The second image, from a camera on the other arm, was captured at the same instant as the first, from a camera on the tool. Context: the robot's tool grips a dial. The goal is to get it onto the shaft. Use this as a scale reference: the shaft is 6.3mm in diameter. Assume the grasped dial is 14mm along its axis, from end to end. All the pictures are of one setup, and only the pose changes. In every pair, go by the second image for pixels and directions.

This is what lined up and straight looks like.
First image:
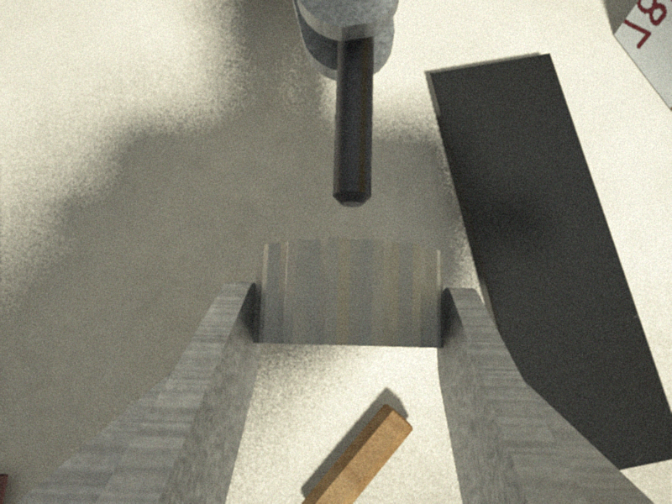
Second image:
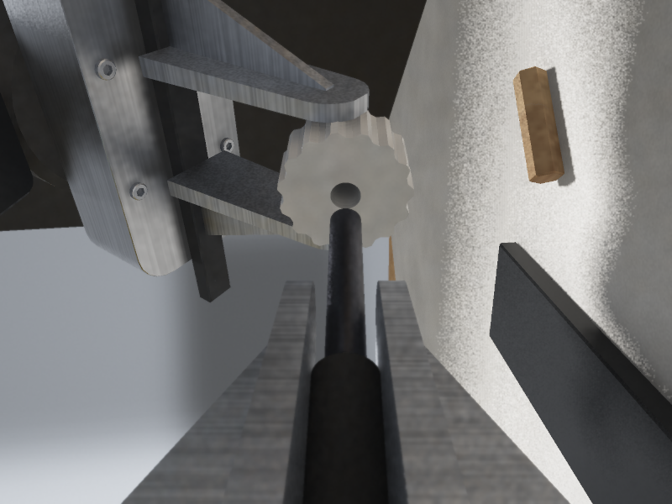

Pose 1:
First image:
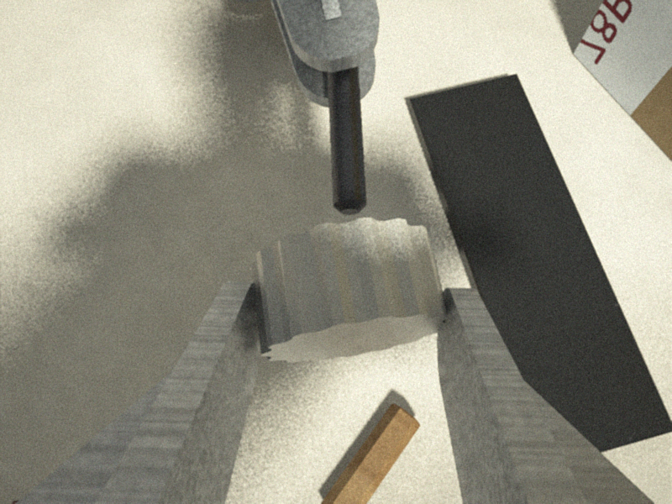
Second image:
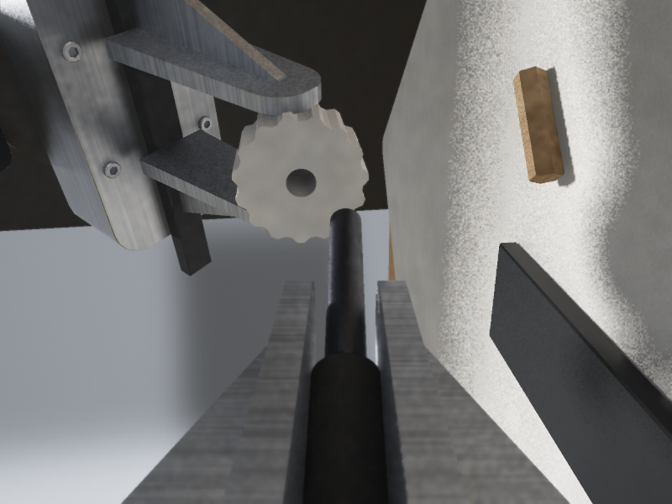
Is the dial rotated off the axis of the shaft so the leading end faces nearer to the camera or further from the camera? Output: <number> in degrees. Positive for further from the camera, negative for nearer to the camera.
-8

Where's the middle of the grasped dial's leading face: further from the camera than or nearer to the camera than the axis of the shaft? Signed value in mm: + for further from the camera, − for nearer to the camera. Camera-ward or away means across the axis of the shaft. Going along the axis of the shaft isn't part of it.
-1.2
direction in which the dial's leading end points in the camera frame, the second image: [0.11, 0.50, -0.86]

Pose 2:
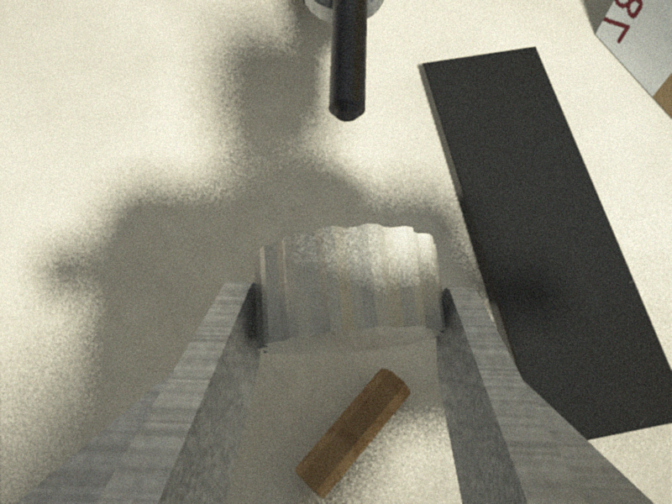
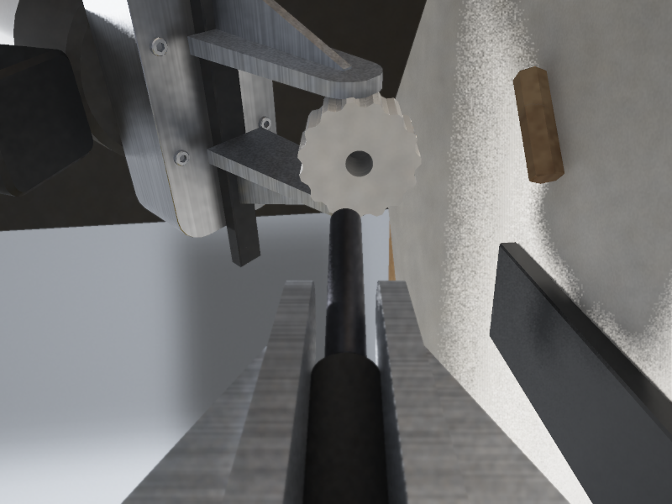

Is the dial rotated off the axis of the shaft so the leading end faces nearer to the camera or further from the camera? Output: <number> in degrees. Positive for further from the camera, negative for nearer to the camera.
-7

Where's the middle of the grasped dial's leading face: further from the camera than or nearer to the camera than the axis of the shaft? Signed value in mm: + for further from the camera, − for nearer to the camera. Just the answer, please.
0.4
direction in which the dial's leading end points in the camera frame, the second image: [-0.01, 0.51, -0.86]
